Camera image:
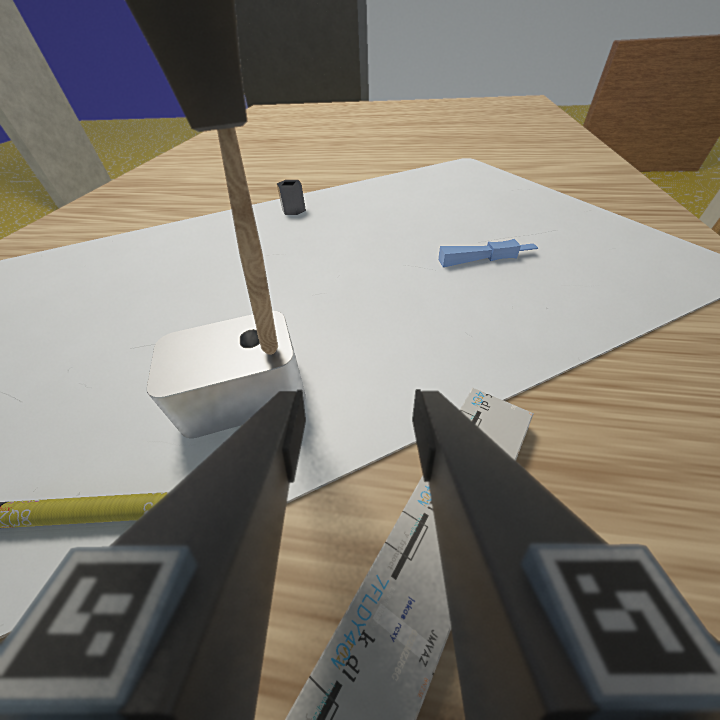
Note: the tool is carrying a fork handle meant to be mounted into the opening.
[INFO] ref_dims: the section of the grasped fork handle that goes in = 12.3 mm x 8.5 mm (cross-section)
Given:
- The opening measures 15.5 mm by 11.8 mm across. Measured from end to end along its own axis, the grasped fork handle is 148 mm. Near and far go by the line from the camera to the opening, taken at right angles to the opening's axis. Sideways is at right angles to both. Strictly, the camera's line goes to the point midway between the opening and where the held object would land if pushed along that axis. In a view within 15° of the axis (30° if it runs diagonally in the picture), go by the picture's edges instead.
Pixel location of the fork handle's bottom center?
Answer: [270, 349]
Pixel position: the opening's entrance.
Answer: [250, 338]
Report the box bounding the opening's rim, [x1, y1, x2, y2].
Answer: [239, 329, 262, 348]
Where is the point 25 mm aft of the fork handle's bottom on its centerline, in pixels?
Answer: [262, 311]
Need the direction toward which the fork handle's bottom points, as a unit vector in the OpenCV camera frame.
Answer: [-0.07, 0.65, 0.75]
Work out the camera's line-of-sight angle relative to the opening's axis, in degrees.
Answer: 51
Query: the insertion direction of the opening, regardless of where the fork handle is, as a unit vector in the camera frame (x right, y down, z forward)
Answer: [0.05, 0.69, 0.72]
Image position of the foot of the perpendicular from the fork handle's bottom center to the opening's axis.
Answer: [249, 336]
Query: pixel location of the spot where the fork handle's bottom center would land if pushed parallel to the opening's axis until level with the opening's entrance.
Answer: [270, 351]
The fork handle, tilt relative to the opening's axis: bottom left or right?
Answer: left
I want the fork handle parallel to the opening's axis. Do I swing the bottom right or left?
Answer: right
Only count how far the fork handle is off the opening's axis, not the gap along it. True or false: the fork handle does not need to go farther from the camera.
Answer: False
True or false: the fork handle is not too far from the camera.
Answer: True
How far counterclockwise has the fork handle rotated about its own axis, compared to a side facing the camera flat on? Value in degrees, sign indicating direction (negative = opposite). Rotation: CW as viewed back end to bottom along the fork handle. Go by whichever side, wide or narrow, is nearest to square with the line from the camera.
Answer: 1
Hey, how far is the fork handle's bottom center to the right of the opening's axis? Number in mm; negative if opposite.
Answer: 7
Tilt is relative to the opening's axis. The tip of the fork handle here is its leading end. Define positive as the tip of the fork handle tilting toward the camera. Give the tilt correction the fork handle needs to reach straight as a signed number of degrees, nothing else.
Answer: 5
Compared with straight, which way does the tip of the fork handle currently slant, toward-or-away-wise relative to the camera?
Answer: Away from the camera
